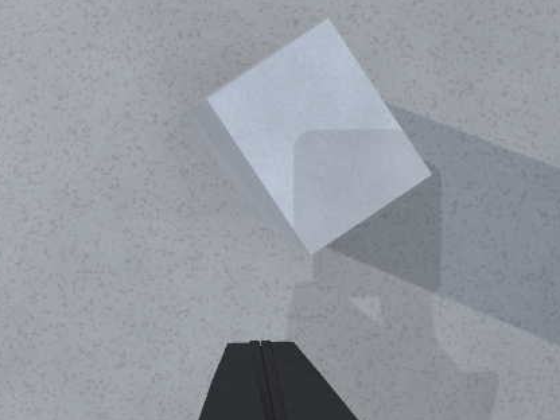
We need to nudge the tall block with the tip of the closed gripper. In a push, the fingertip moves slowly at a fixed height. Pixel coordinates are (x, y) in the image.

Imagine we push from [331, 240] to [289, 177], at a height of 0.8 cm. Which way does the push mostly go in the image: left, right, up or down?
up

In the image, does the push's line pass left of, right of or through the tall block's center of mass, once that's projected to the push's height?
Through it

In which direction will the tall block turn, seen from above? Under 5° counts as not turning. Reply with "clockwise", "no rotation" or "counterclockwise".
no rotation
